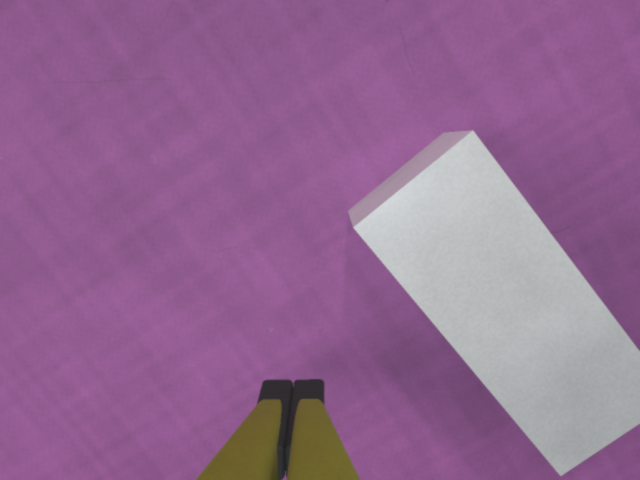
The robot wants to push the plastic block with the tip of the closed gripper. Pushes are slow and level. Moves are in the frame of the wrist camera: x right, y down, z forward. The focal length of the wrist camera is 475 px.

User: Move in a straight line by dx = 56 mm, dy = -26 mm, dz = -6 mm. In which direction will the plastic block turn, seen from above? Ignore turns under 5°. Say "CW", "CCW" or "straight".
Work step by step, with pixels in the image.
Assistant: The push goes from (293, 392) to (501, 301).
In the image, it goes mostly right.
The center of mass is at (500, 298).
The push's line passes through the center of mass.
Pushing right, through the center of mass, slides it with almost no turn.
Answer: straight

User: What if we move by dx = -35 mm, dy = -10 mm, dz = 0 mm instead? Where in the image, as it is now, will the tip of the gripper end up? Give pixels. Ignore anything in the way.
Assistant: (168, 356)

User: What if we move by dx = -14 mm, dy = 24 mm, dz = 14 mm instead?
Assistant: (251, 455)
